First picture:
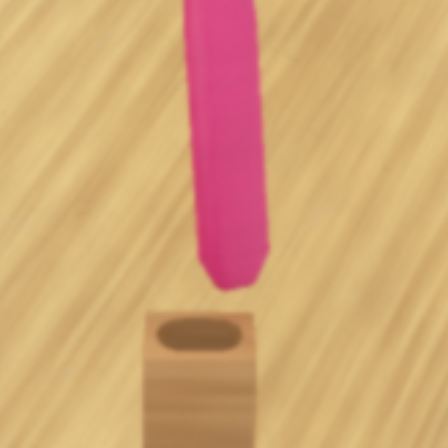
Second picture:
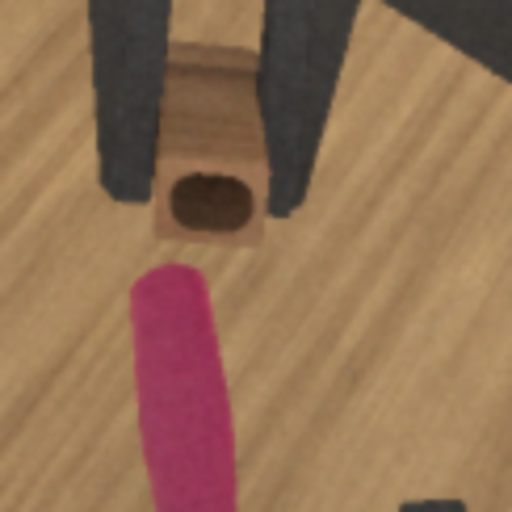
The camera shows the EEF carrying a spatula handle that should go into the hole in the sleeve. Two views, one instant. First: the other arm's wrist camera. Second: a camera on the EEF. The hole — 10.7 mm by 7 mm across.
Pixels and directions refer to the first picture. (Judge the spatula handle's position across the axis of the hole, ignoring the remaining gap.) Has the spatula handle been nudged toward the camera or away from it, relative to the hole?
Away from it

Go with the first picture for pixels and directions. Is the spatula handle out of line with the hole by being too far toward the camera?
No

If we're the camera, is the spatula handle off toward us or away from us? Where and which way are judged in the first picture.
away from us

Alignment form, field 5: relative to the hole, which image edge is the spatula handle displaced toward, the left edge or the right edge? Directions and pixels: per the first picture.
Right edge

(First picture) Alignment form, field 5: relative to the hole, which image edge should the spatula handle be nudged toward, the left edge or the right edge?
Left edge

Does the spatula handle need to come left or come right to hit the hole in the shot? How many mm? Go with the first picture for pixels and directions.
Left, 5 mm

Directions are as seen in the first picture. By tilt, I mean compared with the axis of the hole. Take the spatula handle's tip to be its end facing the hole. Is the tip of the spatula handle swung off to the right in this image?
Yes.

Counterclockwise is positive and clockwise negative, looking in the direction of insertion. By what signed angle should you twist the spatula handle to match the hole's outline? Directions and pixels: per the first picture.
-18°
